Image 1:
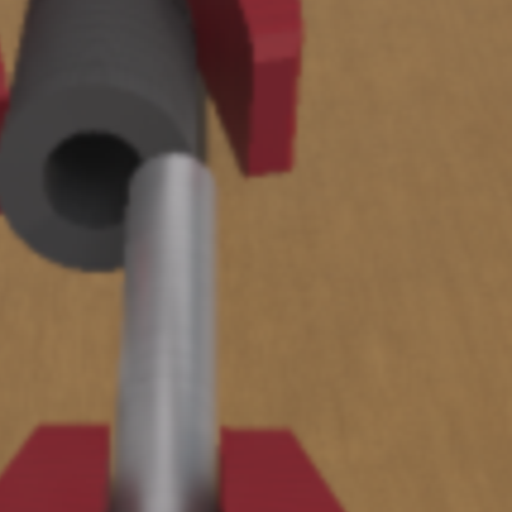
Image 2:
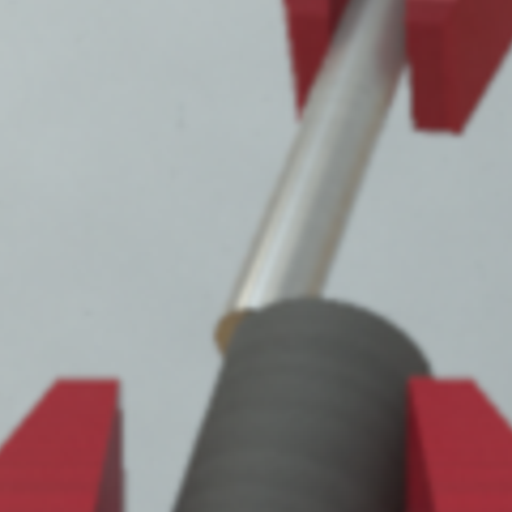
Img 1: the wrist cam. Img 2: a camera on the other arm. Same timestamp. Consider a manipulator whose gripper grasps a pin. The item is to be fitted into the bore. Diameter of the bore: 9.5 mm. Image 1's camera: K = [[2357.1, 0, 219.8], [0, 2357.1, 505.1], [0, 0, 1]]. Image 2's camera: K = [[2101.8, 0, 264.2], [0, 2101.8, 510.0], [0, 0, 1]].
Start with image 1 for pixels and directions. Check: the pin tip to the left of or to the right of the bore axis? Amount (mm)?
right, 7 mm
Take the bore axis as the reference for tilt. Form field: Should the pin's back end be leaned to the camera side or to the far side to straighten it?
The back end should be leaned 6° to the camera side.
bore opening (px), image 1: (95, 180)
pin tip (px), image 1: (173, 193)
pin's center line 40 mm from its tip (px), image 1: (165, 450)
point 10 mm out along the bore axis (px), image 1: (90, 224)
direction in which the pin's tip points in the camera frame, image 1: [0.00, -0.59, 0.81]
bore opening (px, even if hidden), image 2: (330, 374)
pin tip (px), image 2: (257, 343)
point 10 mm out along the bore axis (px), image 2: (354, 293)
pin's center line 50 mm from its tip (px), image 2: (375, 38)
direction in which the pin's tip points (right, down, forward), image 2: [-0.24, 0.68, -0.69]
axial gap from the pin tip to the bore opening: 3 mm
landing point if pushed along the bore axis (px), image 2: (250, 365)
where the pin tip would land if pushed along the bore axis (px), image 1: (173, 182)
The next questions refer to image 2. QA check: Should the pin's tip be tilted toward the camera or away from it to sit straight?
The tip should be tilted 6° away from the camera.
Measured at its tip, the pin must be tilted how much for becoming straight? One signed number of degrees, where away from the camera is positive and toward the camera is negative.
+6°
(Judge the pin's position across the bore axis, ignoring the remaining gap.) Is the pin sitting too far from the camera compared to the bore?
Yes
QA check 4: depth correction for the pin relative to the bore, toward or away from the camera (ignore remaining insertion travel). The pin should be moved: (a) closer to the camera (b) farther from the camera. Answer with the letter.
a
